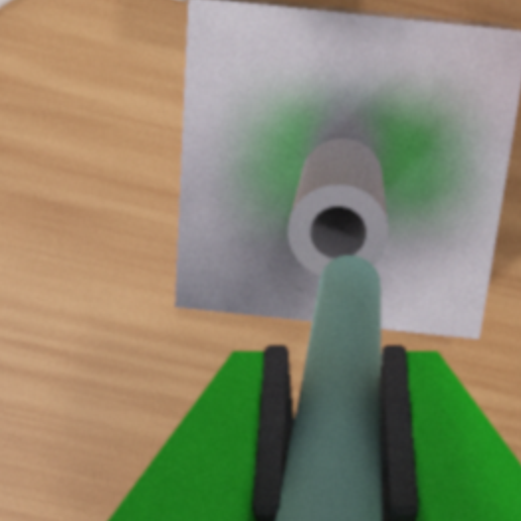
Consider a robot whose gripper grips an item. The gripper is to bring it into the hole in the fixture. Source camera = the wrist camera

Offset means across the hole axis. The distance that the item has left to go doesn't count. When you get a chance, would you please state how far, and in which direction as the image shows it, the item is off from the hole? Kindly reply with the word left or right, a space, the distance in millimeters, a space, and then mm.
right 1.9 mm
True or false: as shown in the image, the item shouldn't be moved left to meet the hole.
False
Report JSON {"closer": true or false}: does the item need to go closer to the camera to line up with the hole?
{"closer": true}
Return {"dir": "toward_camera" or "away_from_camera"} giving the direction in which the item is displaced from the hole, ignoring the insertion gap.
{"dir": "away_from_camera"}
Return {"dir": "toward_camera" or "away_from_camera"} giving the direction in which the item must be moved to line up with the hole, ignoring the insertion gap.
{"dir": "toward_camera"}
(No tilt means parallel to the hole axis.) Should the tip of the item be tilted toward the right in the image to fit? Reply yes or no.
no
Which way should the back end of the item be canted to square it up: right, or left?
It should be canted right.
